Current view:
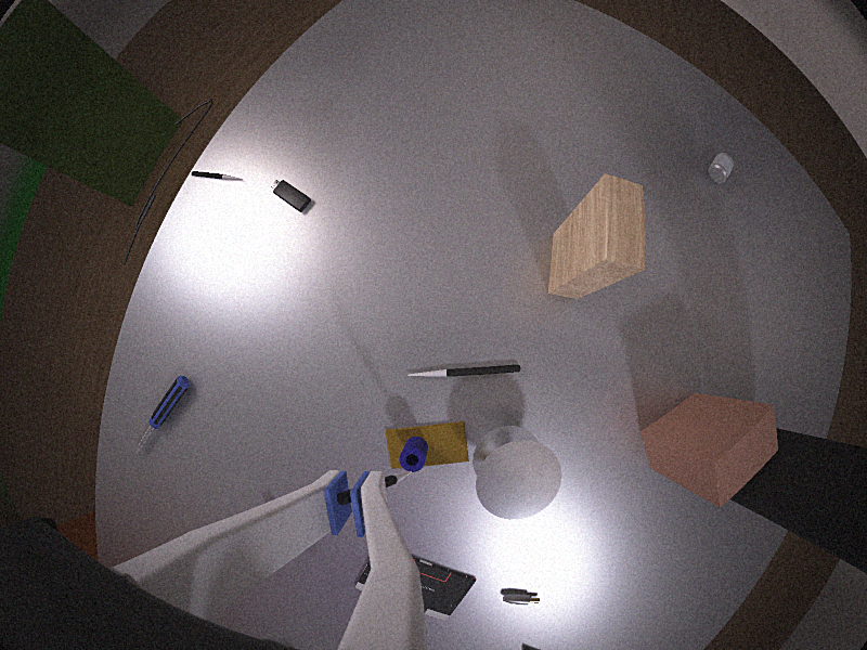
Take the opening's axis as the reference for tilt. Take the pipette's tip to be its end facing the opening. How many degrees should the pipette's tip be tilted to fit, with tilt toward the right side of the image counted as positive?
-17°
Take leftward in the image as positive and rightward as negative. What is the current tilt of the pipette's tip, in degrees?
-17°
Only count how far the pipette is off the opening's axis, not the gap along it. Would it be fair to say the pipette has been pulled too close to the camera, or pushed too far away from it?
pushed
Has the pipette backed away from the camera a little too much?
Yes
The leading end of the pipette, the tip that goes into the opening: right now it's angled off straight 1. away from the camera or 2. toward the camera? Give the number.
1
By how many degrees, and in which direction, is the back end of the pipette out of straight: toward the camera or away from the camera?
7°, toward the camera
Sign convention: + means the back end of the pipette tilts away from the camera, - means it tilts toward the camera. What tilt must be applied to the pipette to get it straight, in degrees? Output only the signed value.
+7
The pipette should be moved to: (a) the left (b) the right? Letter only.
a
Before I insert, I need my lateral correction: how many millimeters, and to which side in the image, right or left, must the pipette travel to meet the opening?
1.7 mm, left
